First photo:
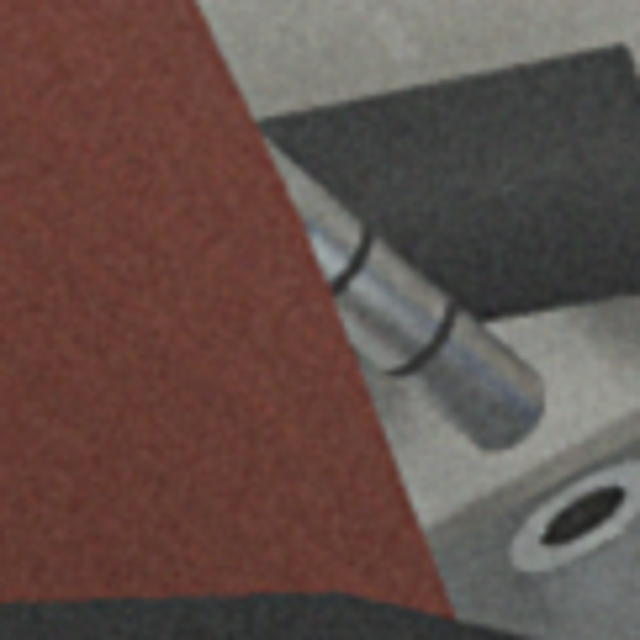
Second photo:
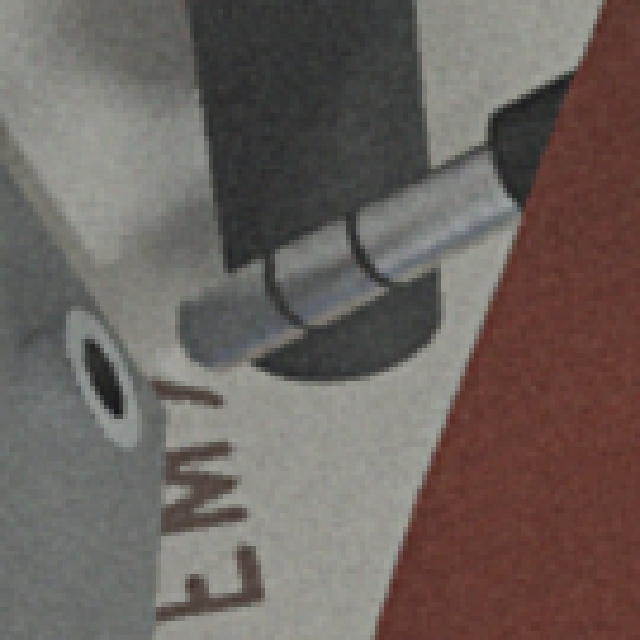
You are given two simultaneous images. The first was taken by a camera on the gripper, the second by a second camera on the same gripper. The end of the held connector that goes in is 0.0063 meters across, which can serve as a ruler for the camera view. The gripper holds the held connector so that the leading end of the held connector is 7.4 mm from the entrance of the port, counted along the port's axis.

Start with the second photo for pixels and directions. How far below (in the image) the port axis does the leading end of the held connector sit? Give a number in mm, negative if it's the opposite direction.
+0.1

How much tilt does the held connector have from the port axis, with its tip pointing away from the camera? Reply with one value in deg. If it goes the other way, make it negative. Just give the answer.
+18.7

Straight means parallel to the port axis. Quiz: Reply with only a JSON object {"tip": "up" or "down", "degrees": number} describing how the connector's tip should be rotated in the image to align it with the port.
{"tip": "up", "degrees": 3.5}

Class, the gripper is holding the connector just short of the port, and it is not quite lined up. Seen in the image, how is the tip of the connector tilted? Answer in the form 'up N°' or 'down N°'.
down 3.5°
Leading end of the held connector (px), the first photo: x=520, y=420
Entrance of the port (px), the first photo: x=583, y=516
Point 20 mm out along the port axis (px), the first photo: x=411, y=259
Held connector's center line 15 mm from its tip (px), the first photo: x=354, y=280
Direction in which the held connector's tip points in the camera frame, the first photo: [0.75, 0.64, 0.17]
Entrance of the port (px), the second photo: x=103, y=378
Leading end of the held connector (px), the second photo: x=197, y=339
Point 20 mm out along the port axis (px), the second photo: x=354, y=271
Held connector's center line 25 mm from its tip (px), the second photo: x=470, y=199
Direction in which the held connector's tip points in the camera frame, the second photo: [-0.85, 0.44, 0.29]
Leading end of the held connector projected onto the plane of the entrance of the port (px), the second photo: x=104, y=379
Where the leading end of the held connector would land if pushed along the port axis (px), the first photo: x=584, y=516
